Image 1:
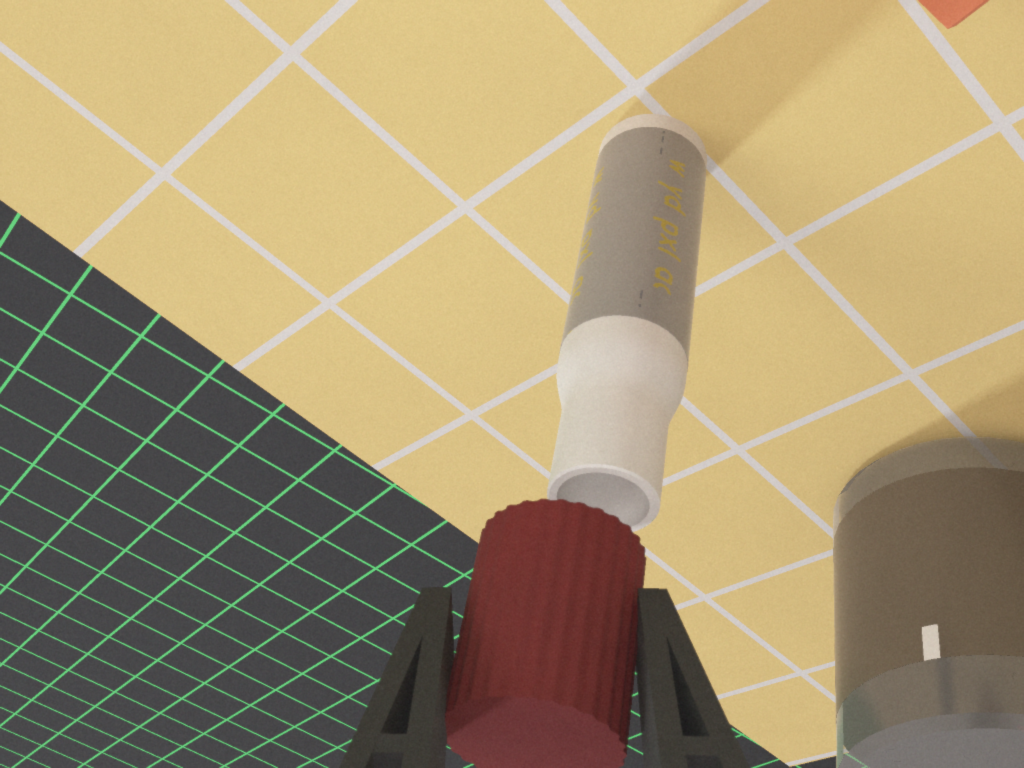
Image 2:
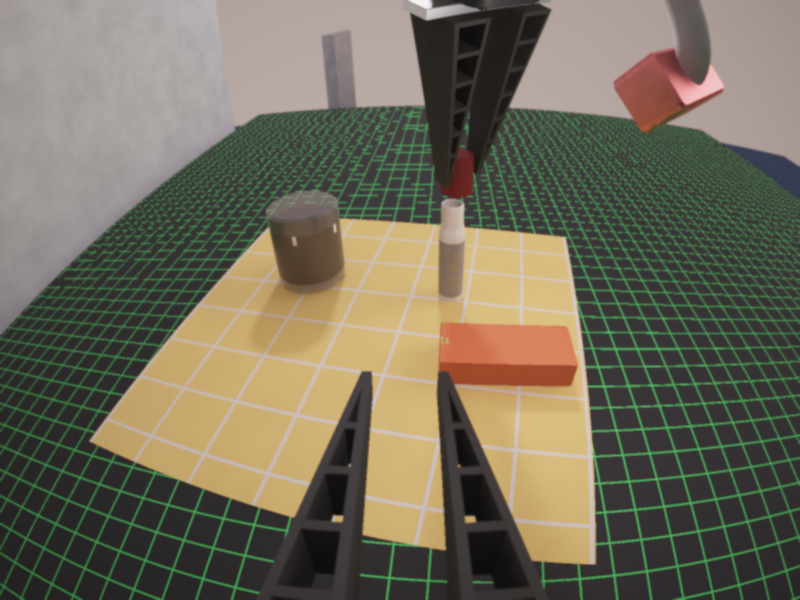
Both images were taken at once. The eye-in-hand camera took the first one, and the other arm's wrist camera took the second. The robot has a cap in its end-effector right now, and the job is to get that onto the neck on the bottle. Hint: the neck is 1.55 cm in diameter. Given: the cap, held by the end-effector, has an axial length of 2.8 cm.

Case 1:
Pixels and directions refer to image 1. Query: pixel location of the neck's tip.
(602, 502)

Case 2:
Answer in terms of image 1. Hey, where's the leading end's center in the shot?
(562, 550)

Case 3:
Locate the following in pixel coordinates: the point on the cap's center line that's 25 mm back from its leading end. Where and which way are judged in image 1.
(535, 721)

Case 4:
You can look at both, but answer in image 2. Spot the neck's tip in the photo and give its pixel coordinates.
(452, 203)

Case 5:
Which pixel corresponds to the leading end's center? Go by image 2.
(456, 191)

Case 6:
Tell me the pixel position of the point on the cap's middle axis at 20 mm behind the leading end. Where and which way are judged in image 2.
(456, 164)

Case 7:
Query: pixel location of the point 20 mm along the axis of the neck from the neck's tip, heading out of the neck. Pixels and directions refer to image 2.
(453, 176)

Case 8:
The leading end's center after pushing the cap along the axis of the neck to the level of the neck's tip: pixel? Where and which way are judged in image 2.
(456, 201)

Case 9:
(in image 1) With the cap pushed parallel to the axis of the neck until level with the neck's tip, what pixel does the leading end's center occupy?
(570, 504)

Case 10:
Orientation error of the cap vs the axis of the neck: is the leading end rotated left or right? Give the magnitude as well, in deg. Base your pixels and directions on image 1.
0°

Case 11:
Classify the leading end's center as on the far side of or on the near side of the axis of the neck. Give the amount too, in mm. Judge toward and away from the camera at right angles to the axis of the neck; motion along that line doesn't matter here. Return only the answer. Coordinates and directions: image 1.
far side, 1.8 mm

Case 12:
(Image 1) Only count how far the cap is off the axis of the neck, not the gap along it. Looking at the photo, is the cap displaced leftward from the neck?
Yes

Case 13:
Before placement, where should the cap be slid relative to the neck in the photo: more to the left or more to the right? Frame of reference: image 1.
It should be slid more to the right.
